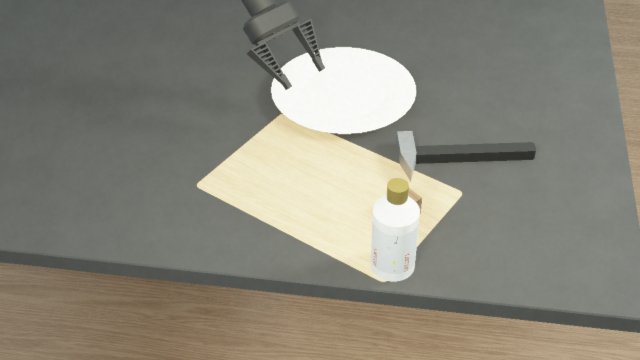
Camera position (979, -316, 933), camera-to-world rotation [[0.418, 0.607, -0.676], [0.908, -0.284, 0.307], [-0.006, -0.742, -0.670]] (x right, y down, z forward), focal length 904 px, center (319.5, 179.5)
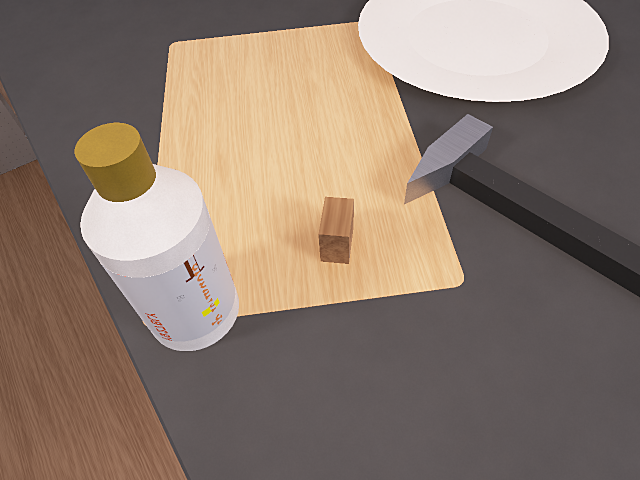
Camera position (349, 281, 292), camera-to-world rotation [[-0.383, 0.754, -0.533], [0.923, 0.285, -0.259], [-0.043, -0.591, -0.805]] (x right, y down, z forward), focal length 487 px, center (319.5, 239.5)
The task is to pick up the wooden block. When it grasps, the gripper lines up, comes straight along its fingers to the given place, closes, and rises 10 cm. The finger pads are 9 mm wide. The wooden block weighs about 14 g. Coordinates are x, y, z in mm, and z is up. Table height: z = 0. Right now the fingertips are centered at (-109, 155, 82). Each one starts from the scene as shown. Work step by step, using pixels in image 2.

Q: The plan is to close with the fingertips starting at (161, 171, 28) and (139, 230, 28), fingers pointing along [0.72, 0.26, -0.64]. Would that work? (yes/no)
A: Open fingertips: (294, 215) and (384, 216)
Their height above the table: 28 mm
Way in: clear.
The fingers overlap it by 13 mm from their tips.
Width at the pads: 21 mm
Once gripped, the pads press on it head-on.
Weight: about 14 g
Center of mass: (337, 230)
The pads can hold that.
Answer: yes

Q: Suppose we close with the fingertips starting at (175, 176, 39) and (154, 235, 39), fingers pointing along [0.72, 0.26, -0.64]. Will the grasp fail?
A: Open fingertips: (290, 222) and (385, 223)
Their height above the table: 39 mm
Way in: clear.
Between the pads: nothing. They close 3 mm to the side of it.
Answer: Yes.

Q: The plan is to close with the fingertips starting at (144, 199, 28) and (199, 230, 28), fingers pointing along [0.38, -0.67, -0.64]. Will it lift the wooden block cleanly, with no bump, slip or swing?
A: Open fingertips: (340, 208) and (354, 284)
Their height above the table: 28 mm
Way in: a finger hits the wooden block at (353, 198).
Answer: No

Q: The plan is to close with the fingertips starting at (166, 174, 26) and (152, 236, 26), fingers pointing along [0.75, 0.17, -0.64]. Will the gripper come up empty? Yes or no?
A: Open fingertips: (295, 224) and (385, 234)
Their height above the table: 26 mm
Way in: clear.
The fingers overlap it by 17 mm from their tips.
Width at the pads: 20 mm
Once gripped, the pads press on it head-on.
Weight: about 14 g
Center of mass: (337, 230)
The pads can hold that.
Answer: No

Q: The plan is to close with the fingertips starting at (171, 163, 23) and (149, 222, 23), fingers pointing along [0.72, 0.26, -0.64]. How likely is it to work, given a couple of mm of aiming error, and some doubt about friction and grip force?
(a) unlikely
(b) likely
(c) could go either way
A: Open fingertips: (278, 227) and (368, 227)
Their height above the table: 23 mm
Way in: clear.
The fingers overlap it by 20 mm from their tips.
Width at the pads: 21 mm
Once gripped, the pads press on it head-on.
Weight: about 14 g
Center of mass: (337, 230)
The pads can hold that.
Answer: b

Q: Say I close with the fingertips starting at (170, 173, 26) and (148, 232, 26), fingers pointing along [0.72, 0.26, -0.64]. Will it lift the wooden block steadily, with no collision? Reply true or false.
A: Open fingertips: (292, 227) and (383, 228)
Their height above the table: 26 mm
Way in: clear.
The fingers overlap it by 16 mm from their tips.
Width at the pads: 21 mm
Once gripped, the pads press on it head-on.
Weight: about 14 g
Center of mass: (337, 230)
The pads can hold that.
Answer: true
